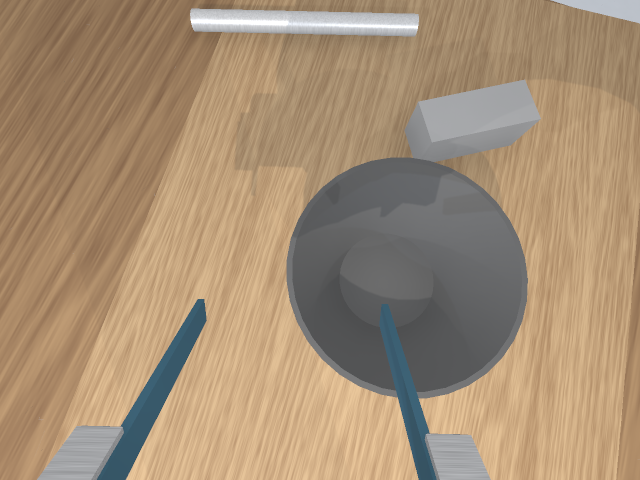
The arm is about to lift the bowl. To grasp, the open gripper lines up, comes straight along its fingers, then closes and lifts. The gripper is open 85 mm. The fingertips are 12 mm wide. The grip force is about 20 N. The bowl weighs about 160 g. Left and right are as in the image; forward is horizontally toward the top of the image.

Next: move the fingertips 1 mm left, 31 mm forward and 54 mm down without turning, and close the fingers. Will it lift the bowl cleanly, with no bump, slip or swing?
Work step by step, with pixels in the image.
Open fingertips: [233, 262] and [361, 265]
Their height above the table: 45 mm
Way in: clear.
The fingers overlap it by 28 mm from their tips.
Width at the pads: 15 mm
Once gripped, the pads press on it about 20° from head-on.
Weight: about 160 g
Center of mass: [393, 275]
That's more twist than the pads can resist.
Answer: No.

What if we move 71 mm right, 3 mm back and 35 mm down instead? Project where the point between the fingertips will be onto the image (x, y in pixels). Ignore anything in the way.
[417, 316]

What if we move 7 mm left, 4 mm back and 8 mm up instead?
[276, 320]

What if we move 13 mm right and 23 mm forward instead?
[320, 265]

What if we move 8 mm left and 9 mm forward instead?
[277, 293]

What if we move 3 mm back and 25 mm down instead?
[295, 318]

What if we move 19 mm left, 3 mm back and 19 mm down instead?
[259, 318]

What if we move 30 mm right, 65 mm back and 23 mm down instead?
[353, 442]

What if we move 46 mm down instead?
[297, 312]
